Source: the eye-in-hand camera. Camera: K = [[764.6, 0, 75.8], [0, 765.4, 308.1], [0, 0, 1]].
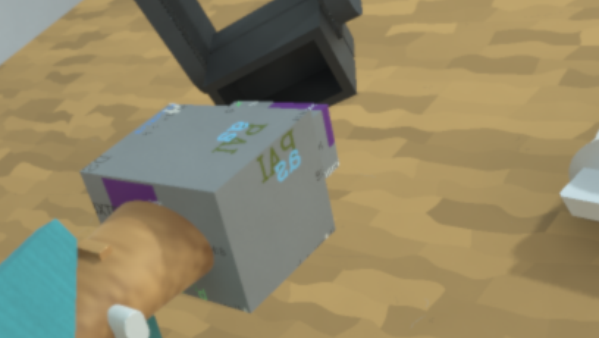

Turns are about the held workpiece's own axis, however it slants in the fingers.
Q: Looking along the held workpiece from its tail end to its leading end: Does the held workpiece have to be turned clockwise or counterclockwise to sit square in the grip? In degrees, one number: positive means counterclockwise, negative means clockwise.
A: 6

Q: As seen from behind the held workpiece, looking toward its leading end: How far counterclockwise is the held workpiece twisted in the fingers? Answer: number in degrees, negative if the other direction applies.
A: -6

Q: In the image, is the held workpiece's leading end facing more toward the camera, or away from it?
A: Away

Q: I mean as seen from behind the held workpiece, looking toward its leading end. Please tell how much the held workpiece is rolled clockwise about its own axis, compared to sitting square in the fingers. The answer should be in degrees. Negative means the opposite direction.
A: 6

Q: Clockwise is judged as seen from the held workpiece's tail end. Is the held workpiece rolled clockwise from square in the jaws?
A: Yes
